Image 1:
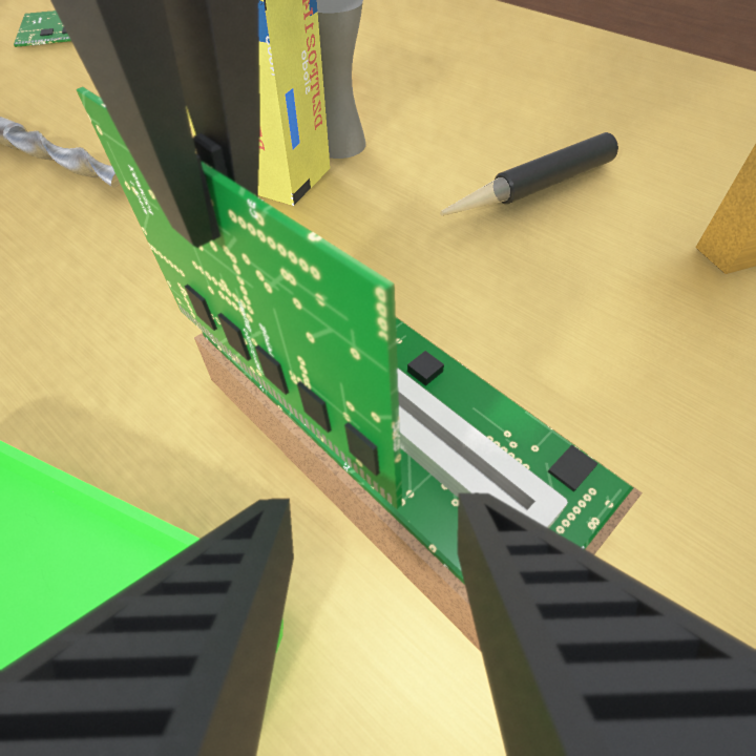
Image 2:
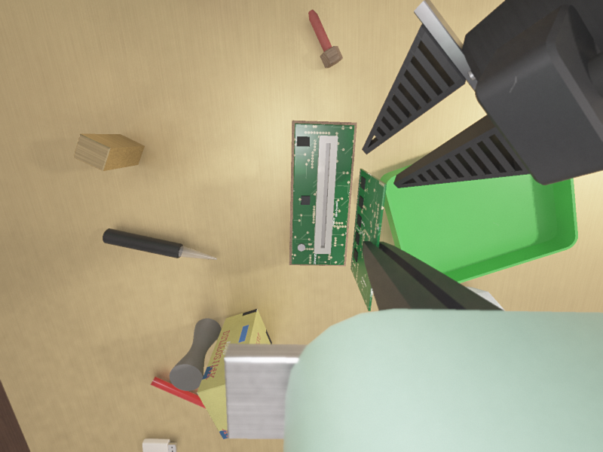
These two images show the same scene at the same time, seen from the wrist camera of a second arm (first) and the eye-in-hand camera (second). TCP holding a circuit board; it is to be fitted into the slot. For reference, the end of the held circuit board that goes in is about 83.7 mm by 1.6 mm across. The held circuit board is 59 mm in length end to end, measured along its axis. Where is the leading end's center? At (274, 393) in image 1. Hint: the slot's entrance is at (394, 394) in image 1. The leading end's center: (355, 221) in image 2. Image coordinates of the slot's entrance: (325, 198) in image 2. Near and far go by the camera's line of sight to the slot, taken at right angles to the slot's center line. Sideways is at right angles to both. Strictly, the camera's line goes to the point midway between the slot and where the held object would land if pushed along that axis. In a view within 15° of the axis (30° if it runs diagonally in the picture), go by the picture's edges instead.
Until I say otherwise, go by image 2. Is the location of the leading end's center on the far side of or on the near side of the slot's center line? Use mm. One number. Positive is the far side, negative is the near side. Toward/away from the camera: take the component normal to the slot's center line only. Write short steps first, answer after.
Image 2: leading end at (355, 221), slot at (325, 198)
Image 1: leading end at (274, 393), slot at (394, 394)
Let g be the gap along the axis, d the offset away from image 2's camera, and s the offset to the right in image 2
s ≈ 11.2 mm
In image 2 it looks 26.9 mm out along the axis: 0.22 g + 0.97 d - 0.1 s = 26.9
In image 1 it looks -0.7 mm out along the axis: 0.59 g + 0.13 d - 0.8 s = -0.7
Solving: g = 8.0 mm, d = 27.1 mm
Final answer: 27.1
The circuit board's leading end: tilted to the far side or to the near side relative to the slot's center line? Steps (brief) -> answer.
If it were straight, the circuit board would be seen about 20° from end-on
It's seen about 23° from end-on
Its back end leans 23 - 20 = 3° to the far side, so its leading end points to the near side
Final answer: near side
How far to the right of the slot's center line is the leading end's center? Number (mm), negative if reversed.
11.2
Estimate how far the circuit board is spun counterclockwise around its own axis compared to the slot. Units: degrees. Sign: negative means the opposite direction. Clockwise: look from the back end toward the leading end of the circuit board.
0
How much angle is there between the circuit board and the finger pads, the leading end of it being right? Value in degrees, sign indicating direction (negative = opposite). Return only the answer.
-1
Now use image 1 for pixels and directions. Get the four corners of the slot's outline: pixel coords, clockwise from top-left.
(286, 314), (295, 308), (534, 500), (525, 510)
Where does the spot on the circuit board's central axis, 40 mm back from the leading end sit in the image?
(229, 260)
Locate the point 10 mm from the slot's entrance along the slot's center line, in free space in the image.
(394, 370)
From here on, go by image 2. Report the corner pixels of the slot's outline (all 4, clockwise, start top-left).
(326, 143), (330, 143), (324, 247), (320, 247)
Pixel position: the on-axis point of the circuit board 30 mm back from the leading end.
(365, 235)
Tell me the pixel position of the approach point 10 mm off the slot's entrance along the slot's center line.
(326, 200)
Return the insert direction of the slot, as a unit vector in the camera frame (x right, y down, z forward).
[-0.02, -0.29, 0.96]
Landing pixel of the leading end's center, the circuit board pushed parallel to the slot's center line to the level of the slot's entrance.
(354, 218)
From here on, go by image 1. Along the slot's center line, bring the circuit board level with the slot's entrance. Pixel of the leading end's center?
(279, 412)
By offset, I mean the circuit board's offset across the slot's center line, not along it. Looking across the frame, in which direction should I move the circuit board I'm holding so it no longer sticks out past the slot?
To the right.
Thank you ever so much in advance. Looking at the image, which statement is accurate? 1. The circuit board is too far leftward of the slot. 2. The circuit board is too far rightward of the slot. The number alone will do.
1
